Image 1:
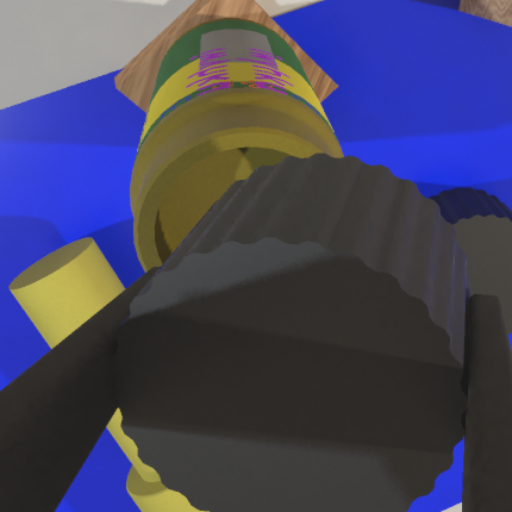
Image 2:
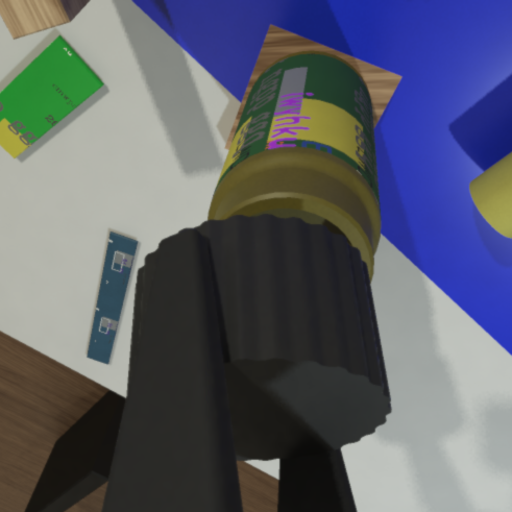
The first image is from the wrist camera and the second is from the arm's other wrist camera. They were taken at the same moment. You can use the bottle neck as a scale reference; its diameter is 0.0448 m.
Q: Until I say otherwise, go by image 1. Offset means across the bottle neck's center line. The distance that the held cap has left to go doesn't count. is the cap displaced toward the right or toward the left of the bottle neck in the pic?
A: toward the right
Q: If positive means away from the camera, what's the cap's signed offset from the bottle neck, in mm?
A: +1.7 mm
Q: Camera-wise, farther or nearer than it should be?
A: Farther
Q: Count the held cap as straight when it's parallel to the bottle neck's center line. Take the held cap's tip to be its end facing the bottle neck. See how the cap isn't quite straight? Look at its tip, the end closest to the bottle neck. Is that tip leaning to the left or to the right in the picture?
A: Right
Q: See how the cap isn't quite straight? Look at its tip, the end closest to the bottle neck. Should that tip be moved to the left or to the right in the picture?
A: Left
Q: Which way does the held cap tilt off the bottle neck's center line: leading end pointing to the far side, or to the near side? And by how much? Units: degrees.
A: 4° to the far side
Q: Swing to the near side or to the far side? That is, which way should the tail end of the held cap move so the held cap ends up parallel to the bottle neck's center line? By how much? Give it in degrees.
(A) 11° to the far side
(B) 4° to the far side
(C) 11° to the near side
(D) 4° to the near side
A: B
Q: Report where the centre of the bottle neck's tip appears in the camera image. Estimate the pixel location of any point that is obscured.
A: [248, 228]
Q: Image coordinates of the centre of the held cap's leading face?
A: [330, 282]
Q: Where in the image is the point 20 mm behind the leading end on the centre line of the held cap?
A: [304, 352]
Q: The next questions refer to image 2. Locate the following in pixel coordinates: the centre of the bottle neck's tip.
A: [286, 269]
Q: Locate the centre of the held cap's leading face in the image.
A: [250, 289]
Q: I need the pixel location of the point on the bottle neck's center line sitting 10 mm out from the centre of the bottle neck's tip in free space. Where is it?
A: [283, 292]
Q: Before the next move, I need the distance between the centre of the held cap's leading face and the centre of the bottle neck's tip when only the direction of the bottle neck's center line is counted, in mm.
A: 25.2
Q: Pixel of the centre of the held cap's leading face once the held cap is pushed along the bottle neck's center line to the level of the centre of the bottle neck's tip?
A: [263, 229]
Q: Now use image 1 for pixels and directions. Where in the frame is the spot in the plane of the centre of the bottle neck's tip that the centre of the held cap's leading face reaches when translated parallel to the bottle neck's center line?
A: [312, 219]
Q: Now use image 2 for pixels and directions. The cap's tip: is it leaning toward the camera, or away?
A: toward
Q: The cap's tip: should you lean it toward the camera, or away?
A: away
